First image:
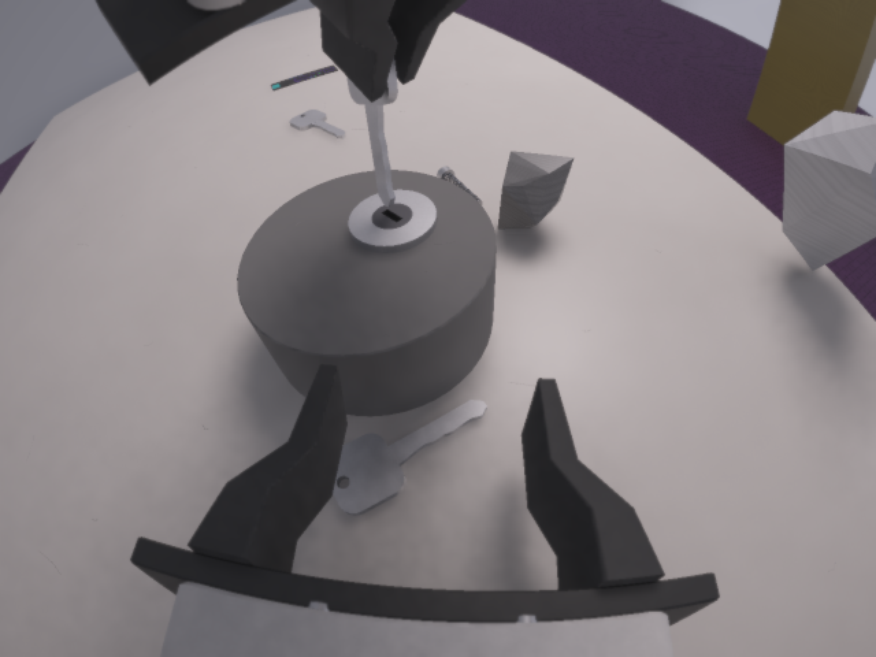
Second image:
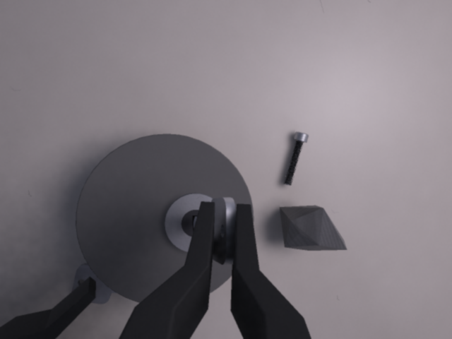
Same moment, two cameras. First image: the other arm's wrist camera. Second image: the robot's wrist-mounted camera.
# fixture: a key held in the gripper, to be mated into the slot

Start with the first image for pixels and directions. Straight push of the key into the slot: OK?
Not yet. Swing the key's rear end 16 deg towards the camera, pivoting on its tip. Roll it 3 deg counterclockwise, as seen from its rear end. Shift the key 0.5 mm towards the camera. Then guide it straight in.
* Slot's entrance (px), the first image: [391, 215]
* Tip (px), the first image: [389, 205]
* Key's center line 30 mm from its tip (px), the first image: [374, 110]
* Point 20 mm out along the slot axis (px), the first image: [382, 162]
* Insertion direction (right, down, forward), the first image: [0.07, 0.59, 0.80]
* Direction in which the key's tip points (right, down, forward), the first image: [0.09, 0.79, 0.61]
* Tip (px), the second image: [195, 224]
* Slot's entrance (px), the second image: [195, 223]
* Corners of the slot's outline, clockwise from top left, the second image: [192, 215], [198, 215], [198, 231], [192, 231]
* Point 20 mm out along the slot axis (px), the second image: [197, 236]
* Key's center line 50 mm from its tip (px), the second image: [228, 231]
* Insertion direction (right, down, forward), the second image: [-0.12, -0.10, 0.99]
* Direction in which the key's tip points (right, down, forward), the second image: [-0.29, 0.11, 0.95]
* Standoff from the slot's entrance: 3.8 mm
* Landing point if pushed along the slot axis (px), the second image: [195, 222]
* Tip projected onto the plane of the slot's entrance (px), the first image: [390, 215]

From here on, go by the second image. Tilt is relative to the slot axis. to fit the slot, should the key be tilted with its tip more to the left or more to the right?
right

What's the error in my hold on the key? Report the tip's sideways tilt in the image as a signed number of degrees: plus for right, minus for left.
-10°

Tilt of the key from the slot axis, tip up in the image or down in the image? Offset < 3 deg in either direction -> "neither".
Down
